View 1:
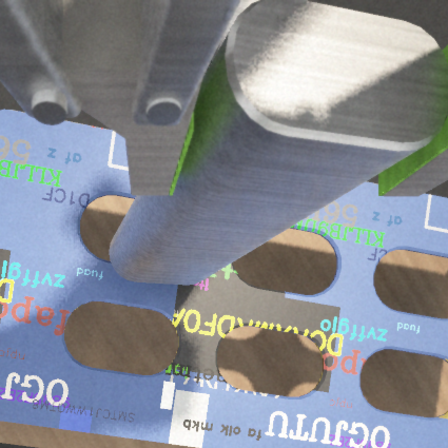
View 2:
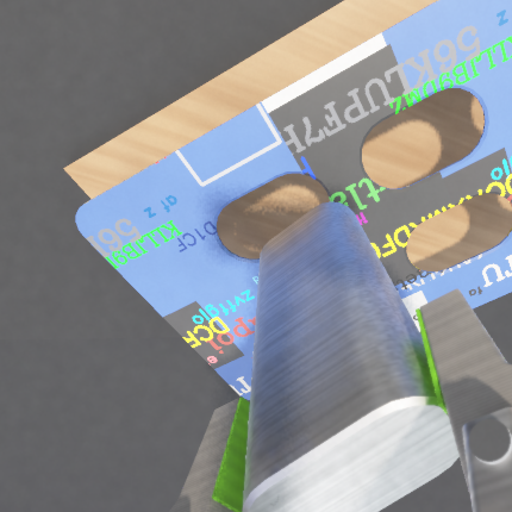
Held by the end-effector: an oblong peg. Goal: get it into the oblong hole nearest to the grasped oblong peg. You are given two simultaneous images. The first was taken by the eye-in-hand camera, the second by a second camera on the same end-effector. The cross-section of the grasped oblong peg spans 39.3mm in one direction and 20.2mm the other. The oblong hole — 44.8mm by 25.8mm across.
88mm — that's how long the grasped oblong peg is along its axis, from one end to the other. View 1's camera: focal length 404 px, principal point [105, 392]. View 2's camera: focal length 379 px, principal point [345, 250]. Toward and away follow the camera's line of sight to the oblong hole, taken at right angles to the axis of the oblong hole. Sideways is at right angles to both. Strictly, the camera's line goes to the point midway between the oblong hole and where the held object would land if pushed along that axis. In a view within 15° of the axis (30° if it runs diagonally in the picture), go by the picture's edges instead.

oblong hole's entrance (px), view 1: [137, 231]
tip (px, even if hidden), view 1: [161, 256]
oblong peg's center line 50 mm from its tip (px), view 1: [227, 191]
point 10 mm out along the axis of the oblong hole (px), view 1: [142, 220]
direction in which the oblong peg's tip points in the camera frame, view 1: [-0.18, -0.02, 0.98]
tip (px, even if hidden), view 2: [309, 243]
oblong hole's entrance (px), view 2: [273, 219]
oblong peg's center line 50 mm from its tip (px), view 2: [326, 329]
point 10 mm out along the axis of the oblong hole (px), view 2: [270, 231]
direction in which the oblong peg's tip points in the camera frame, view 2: [-0.17, -0.43, 0.89]
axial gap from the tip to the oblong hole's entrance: 9.0 mm
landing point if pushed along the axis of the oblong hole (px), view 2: [309, 232]
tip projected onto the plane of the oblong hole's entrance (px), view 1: [156, 264]

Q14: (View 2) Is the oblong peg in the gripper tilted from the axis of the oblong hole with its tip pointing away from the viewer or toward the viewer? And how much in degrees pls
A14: away, 3°

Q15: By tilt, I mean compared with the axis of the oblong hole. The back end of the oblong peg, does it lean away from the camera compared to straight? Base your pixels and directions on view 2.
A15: No

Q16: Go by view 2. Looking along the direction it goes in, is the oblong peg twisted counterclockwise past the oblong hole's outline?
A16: Yes.

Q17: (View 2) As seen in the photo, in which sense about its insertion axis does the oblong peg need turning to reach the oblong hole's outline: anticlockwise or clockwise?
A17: clockwise

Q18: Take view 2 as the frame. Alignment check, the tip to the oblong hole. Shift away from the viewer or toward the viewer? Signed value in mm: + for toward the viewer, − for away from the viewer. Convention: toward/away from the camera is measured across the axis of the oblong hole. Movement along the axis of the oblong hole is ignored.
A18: 3.9

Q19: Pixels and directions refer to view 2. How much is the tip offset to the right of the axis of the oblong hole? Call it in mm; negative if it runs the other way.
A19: 13.7

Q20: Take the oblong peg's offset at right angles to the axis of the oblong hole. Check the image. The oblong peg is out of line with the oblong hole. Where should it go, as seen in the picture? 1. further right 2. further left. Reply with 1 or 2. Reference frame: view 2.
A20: 2
